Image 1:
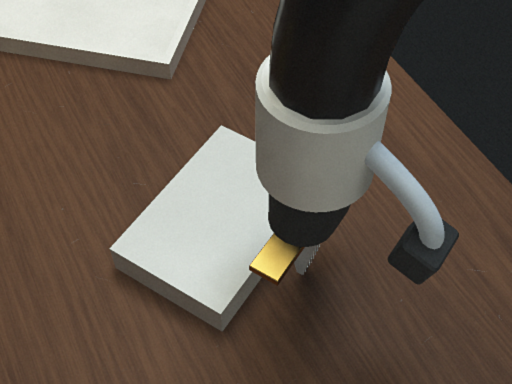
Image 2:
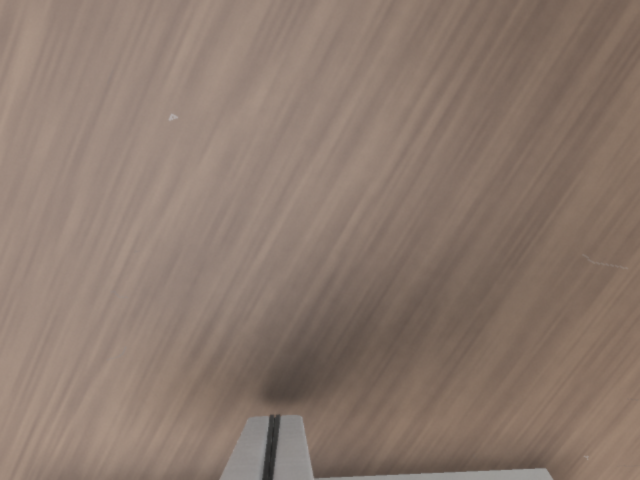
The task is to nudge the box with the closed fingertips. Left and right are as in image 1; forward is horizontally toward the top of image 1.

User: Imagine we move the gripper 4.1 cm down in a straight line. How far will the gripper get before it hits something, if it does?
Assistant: About 0.7 cm
